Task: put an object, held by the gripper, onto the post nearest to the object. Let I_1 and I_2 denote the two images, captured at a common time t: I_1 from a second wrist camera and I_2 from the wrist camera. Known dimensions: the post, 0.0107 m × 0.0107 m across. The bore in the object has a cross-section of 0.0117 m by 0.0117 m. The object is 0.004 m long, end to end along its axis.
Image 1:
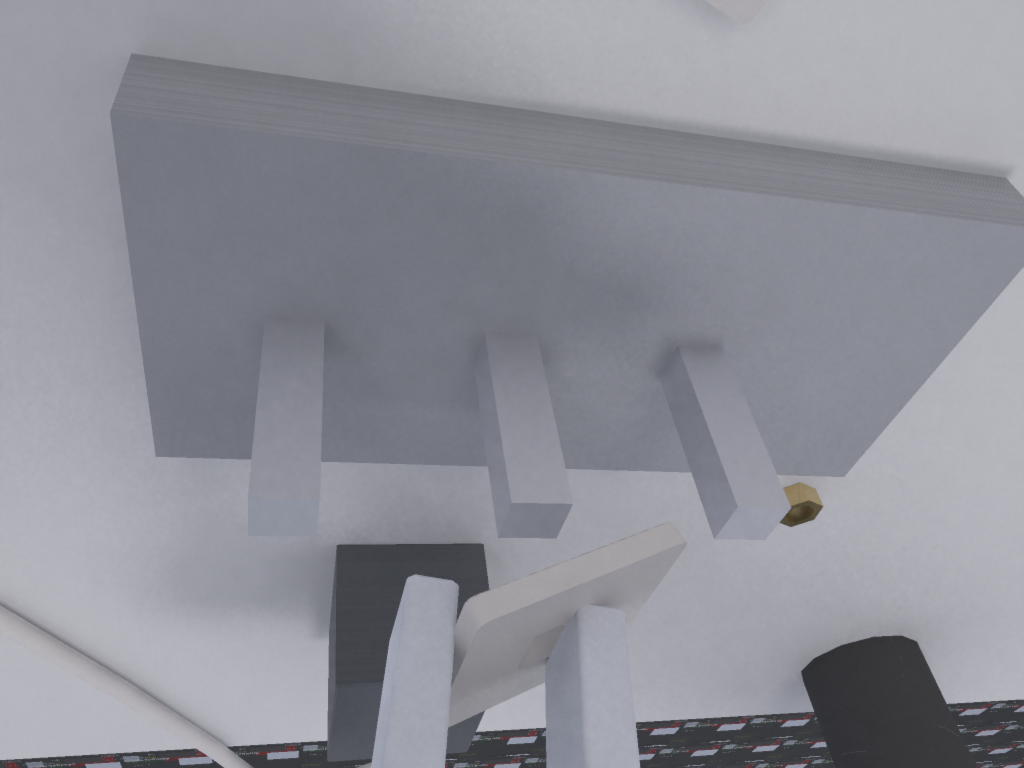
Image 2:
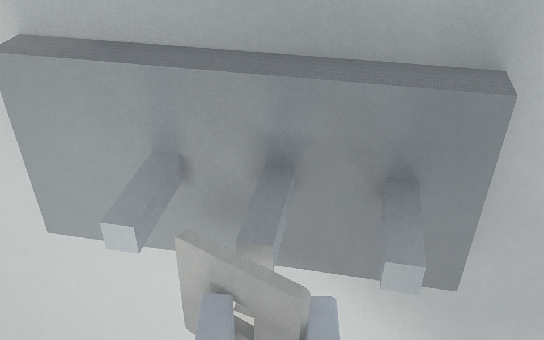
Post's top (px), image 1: (534,521)
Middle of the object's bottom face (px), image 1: (543,618)
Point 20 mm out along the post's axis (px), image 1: (554,631)
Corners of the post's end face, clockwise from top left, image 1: (511,502), (573,503), (556,538), (497,537)
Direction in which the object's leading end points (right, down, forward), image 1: [-0.48, -0.70, 0.53]
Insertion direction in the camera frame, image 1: [-0.13, -0.74, 0.66]
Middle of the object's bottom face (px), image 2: (244,306)
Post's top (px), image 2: (254,257)
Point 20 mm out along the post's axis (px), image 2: (236,312)
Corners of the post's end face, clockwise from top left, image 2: (235,241), (272,246), (272,273), (237,268)
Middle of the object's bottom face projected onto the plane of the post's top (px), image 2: (259,258)
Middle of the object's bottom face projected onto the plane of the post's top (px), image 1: (526,521)
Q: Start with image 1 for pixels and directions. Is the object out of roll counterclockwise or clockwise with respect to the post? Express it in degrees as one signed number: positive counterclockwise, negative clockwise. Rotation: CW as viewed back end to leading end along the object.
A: -2
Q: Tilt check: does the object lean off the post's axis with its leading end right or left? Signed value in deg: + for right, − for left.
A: -21
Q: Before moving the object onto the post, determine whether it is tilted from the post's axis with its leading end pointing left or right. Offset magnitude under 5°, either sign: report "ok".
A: Left
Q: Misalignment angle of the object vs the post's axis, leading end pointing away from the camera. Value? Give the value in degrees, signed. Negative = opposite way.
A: -7
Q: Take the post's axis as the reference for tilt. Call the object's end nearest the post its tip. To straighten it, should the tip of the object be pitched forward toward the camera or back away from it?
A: The tip should be pitched back away from the camera.
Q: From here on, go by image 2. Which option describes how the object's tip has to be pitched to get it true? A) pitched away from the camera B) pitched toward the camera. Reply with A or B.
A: A
